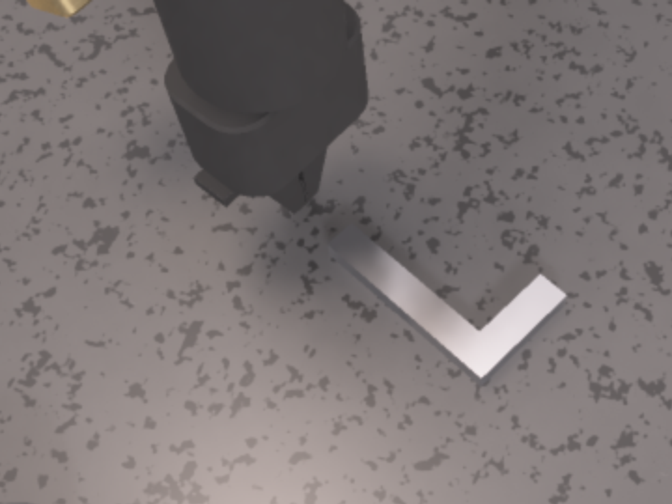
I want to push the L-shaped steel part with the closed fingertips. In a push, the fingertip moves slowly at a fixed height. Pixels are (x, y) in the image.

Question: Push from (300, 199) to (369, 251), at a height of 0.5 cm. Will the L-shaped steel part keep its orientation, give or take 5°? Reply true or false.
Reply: true
